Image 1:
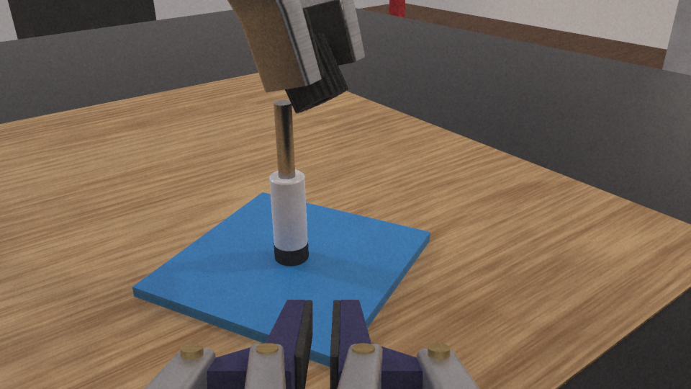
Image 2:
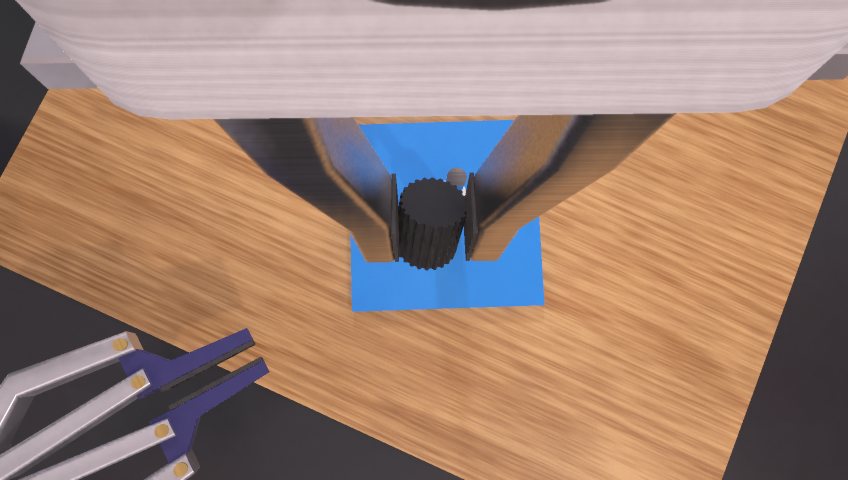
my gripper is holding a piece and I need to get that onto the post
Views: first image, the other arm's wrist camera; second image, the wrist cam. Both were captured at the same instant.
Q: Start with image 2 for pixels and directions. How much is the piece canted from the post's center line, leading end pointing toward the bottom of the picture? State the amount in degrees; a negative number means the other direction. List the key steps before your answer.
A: Leading end at (425,245)
20 mm back along its center line: (433,204)
If it were straight, that would be at (426,237)
The difference has a component of 35.1 px toward the top of the picture
At about 3.33 px/mm, that's 35.1 / 3.33 = 10.5 mm
Its top leans asin(10.5 / 20) = 32° that way, so its leading end points toward the bottom of the picture
Final answer: 32

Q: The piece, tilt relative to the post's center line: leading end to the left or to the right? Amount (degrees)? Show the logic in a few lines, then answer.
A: Leading end at (425,245)
20 mm back along its center line: (433,204)
If it were straight, that would be at (426,237)
The difference has a component of 7.4 px to the right
At about 3.37 px/mm, that's 7.4 / 3.37 = 2.2 mm
Its top leans asin(2.2 / 20) = 6° that way, so its leading end points to the left
Final answer: 6° left

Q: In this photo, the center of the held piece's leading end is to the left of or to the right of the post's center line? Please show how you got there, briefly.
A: Leading end at (425,245), post at (456,177)
Gap along the axis ≈ 7.7 mm
Pushed straight on, it lands at (425,247)
Its miss has a component of 32.1 px to the left
Scale that way ≈ 2.81 px/mm
Offset = 32.1 / 2.81 = 11.4 mm
Final answer: left

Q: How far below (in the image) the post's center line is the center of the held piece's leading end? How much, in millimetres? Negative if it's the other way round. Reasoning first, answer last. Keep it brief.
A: Leading end at (425,245), post at (456,177)
Gap along the axis ≈ 7.7 mm
Pushed straight on, it lands at (425,247)
Its miss has a component of 70.1 px toward the bottom of the picture
Scale that way ≈ 2.78 px/mm
Offset = 70.1 / 2.78 = 25.2 mm
Final answer: 25.2
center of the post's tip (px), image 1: (282,102)
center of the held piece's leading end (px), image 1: (322,101)
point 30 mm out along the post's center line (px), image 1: (277,25)
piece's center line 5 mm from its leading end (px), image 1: (316,88)
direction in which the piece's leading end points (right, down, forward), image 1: [0.42, 0.91, 0.07]
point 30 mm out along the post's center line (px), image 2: (465,151)
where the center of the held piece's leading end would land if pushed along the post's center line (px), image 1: (322,121)
